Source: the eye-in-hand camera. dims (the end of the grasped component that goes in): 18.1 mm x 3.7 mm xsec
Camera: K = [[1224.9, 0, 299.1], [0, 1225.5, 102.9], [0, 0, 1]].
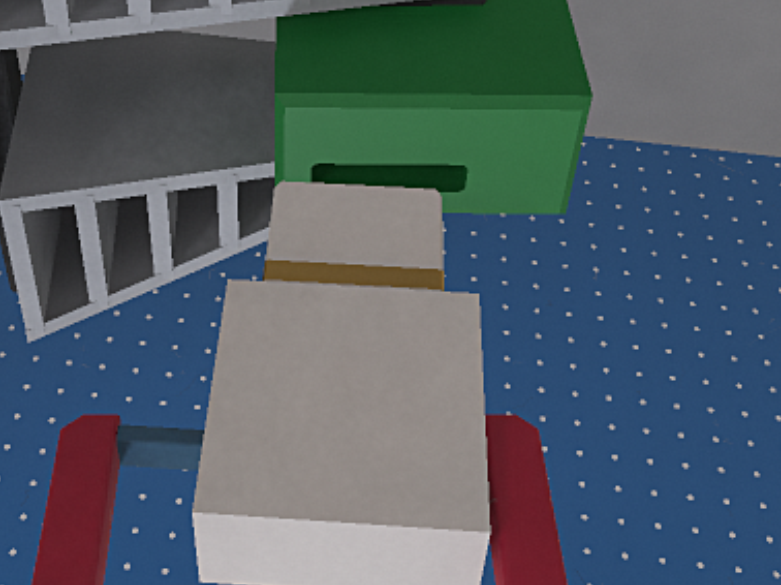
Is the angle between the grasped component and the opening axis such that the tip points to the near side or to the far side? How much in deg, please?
0.6° to the far side
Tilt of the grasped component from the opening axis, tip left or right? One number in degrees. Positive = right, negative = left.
4.2
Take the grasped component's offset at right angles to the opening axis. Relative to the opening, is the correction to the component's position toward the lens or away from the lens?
Away from the lens
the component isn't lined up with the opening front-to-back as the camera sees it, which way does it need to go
back, away from the camera
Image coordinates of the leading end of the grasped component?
[357, 196]
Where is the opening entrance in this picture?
[388, 178]
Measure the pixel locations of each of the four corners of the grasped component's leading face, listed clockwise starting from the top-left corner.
[279, 181], [438, 189], [435, 211], [279, 203]
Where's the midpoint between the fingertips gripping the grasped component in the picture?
[299, 426]
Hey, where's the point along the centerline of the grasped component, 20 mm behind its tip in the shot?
[350, 344]
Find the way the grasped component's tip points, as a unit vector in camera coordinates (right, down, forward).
[0.07, -0.66, 0.75]
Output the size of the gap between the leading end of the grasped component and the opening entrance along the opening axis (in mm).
13.1
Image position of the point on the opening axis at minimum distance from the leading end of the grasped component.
[395, 259]
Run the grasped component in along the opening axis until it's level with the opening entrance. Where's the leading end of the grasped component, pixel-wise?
[353, 115]
